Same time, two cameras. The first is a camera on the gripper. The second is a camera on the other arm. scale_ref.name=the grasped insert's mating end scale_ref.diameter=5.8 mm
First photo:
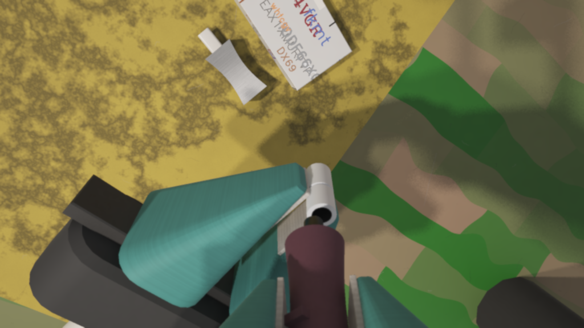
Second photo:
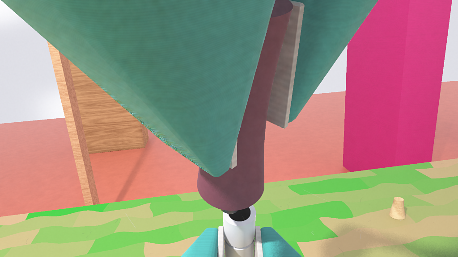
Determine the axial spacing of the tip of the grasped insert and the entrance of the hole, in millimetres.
4.4 mm
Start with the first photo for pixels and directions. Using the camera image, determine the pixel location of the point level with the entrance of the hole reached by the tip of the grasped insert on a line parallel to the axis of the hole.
(312, 212)
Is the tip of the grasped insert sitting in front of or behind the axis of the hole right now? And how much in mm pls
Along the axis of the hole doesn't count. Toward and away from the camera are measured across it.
in front, 1.2 mm
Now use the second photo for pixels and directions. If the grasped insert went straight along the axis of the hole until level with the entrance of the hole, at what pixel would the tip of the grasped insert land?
(229, 215)
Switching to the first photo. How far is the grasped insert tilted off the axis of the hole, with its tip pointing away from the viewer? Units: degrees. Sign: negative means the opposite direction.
-4
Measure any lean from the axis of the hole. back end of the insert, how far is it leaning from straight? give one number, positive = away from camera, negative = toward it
+4°
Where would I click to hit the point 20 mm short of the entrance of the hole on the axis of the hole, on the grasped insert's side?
(326, 264)
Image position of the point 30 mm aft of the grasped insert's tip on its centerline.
(318, 314)
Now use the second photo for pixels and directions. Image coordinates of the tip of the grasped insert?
(229, 205)
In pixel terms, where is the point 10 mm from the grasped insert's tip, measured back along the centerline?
(230, 179)
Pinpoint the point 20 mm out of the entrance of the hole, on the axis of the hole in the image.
(239, 158)
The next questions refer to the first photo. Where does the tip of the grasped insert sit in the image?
(313, 222)
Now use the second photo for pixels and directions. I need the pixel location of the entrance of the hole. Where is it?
(239, 212)
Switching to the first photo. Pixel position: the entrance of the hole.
(321, 215)
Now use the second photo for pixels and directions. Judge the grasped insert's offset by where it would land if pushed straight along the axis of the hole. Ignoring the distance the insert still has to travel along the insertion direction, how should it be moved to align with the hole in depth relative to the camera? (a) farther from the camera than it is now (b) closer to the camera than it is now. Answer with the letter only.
a
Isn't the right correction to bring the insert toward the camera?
No
